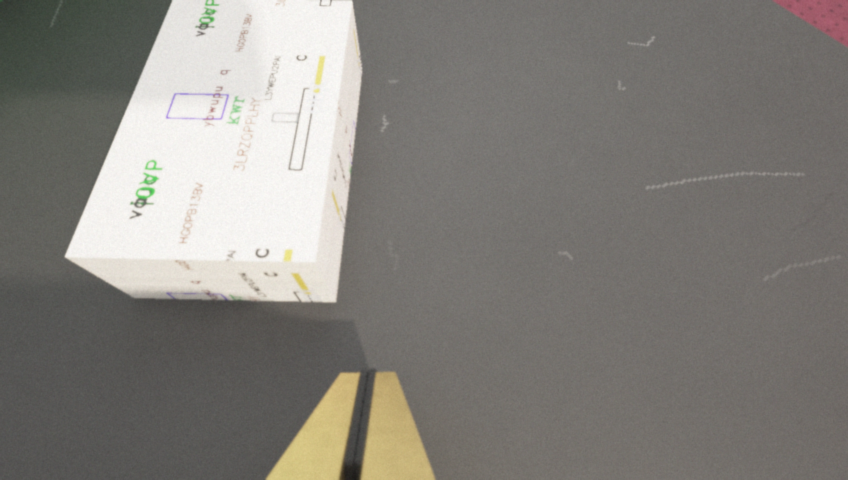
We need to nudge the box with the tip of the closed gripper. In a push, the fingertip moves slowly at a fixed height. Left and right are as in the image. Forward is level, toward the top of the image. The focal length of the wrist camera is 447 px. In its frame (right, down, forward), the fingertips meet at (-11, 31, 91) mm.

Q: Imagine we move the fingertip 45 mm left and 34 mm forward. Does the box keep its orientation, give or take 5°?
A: No
